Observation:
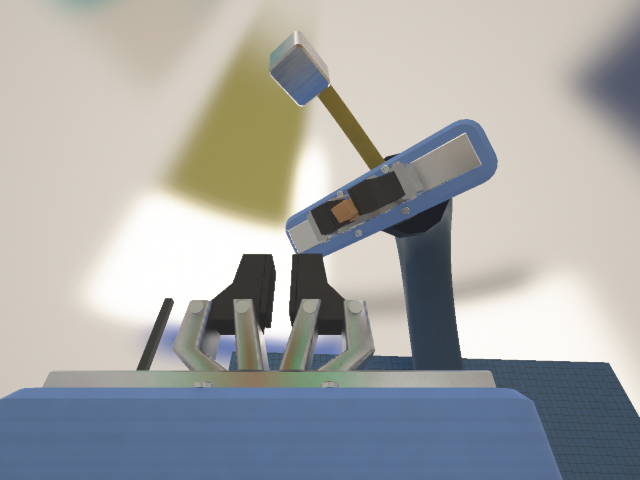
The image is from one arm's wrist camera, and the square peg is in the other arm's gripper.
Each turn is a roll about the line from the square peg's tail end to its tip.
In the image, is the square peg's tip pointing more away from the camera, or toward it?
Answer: Toward
